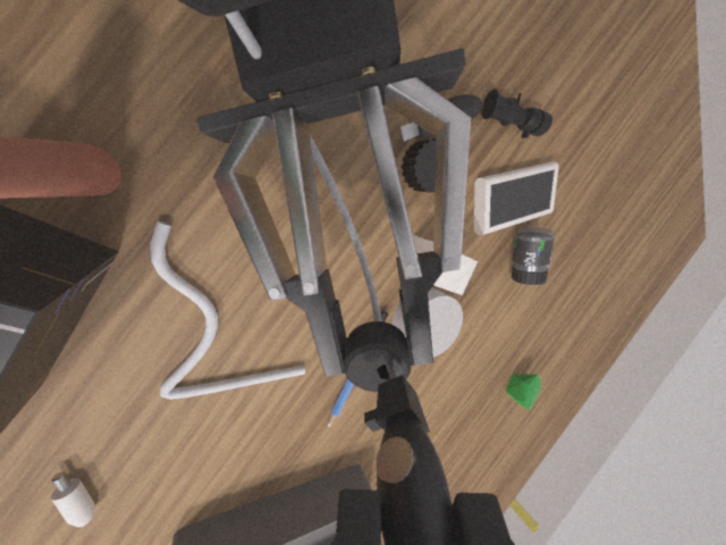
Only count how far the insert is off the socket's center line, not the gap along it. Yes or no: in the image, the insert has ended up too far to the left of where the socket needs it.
No
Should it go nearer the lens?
No
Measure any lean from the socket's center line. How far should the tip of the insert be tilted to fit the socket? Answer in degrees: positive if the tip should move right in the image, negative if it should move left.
+2°
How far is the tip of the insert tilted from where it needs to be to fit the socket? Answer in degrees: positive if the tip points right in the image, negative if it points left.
-2°
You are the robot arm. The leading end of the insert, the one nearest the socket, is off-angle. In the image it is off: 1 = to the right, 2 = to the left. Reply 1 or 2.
2
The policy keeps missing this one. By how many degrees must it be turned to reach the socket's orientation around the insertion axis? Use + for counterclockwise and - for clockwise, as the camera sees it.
-15°
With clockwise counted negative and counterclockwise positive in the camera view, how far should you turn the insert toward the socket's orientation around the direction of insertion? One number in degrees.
-15°
